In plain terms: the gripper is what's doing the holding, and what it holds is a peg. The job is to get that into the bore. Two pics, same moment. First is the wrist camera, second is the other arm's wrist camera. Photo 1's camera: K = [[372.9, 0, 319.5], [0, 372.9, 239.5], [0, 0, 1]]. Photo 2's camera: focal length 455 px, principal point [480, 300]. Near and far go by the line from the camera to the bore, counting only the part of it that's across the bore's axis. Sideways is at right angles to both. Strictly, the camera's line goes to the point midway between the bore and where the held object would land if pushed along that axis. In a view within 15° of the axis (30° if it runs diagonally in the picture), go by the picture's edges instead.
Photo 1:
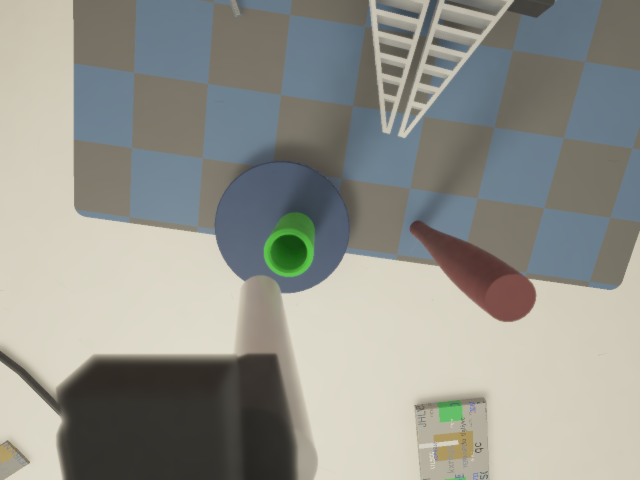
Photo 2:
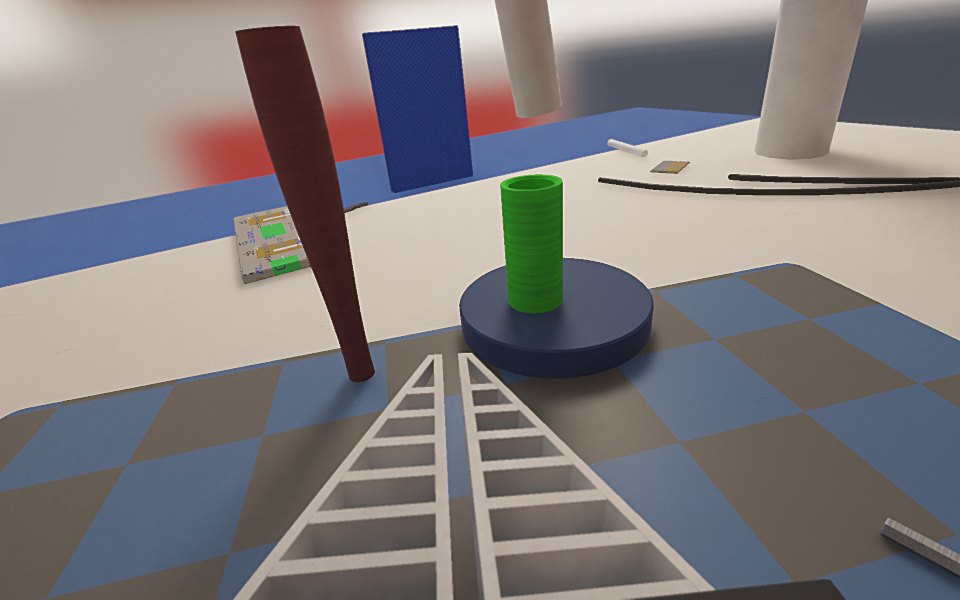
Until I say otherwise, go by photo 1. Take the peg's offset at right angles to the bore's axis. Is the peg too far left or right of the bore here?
left
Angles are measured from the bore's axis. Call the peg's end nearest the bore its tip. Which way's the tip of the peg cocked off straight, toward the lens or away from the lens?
Away
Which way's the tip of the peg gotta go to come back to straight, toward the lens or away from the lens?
Toward
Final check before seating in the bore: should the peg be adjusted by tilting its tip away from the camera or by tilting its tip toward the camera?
It should be adjusted by tilting its tip 5.2° toward the camera.
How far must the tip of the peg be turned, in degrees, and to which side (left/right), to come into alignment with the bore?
8.8 degrees, right
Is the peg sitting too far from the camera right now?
Yes
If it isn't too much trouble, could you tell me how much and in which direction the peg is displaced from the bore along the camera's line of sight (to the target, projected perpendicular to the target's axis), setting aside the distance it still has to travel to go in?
16.6 mm away from the camera
